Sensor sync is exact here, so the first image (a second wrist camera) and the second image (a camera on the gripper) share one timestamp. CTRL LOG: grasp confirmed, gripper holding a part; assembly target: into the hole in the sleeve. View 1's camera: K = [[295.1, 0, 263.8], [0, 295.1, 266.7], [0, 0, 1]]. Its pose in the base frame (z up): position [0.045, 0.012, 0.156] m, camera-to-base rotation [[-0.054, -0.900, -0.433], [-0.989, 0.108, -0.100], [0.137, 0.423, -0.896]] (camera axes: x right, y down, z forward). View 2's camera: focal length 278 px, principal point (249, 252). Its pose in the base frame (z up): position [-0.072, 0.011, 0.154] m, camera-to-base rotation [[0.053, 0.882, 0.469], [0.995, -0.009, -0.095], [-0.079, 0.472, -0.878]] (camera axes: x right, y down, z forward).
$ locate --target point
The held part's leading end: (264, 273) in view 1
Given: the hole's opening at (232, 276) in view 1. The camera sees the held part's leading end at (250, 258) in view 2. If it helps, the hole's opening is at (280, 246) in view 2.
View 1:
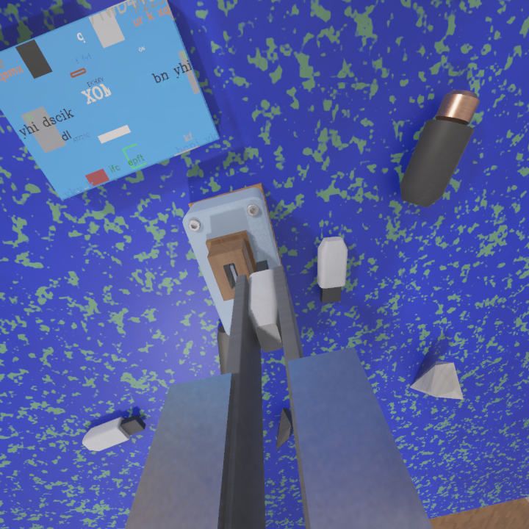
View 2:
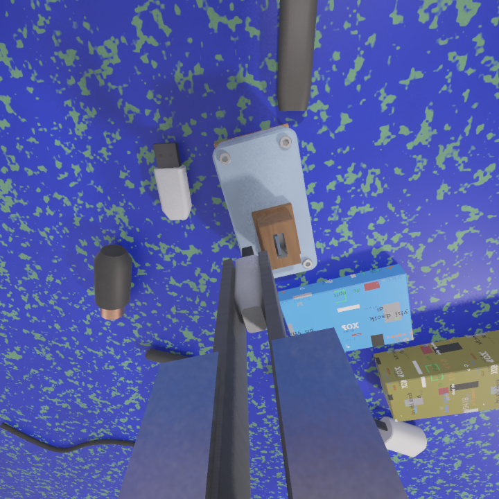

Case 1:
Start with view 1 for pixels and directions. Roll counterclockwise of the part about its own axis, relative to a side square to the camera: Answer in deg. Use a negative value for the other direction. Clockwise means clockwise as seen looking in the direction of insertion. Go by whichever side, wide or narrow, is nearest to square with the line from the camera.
11
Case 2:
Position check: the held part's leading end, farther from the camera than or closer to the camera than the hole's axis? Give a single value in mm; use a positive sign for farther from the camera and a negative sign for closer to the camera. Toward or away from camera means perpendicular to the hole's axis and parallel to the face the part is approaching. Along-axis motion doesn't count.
-4.4
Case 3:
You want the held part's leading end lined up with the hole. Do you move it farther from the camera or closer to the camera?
Farther
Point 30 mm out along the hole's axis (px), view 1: (227, 317)
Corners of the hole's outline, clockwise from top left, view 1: (222, 265), (233, 262), (242, 287), (231, 289)
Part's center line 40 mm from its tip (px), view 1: (269, 335)
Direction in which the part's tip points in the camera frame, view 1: [-0.03, -0.45, 0.89]
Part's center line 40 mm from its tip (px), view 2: (254, 317)
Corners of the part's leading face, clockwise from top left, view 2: (241, 247), (251, 245), (258, 268), (248, 270)
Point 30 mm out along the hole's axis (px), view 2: (290, 282)
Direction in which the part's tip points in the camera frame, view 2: [-0.03, -0.45, 0.89]
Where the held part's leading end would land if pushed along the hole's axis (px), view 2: (249, 253)
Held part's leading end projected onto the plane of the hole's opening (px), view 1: (264, 268)
